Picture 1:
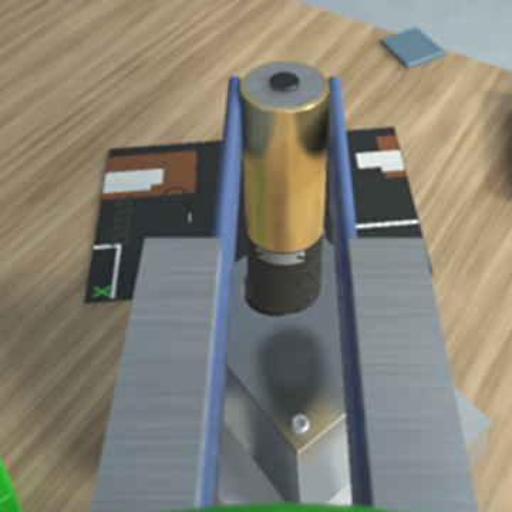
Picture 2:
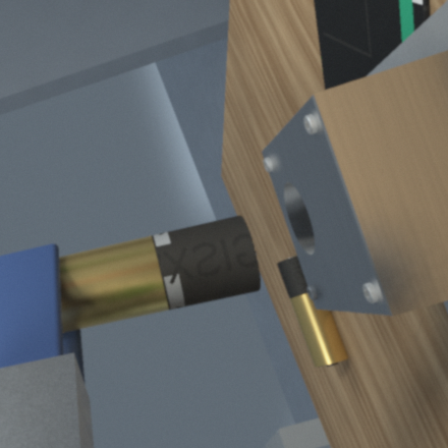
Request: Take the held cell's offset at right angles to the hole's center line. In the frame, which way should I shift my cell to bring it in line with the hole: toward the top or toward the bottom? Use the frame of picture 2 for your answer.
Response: top
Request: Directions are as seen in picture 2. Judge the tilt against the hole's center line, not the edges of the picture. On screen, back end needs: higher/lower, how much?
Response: Lower, 4°
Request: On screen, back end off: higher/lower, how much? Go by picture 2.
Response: Higher, 4°
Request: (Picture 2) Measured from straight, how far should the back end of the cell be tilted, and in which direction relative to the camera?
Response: 2°, toward the camera
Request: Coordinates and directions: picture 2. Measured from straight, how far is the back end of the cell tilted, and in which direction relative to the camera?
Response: 2°, away from the camera
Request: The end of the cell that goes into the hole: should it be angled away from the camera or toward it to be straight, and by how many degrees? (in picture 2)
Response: Away from the camera, 2°
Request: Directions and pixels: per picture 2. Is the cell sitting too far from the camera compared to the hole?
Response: No
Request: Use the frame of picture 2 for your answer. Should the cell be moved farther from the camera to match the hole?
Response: Yes
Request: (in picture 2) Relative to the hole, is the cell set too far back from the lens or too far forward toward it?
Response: Too far forward toward the lens, 12.5 mm.
